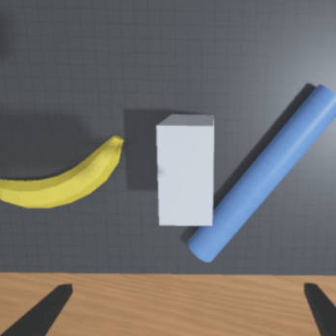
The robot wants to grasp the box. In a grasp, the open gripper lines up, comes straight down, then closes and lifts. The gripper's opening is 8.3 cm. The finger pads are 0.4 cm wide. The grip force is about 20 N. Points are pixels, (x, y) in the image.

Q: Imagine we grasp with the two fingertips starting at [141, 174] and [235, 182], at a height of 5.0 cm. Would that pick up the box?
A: Yes
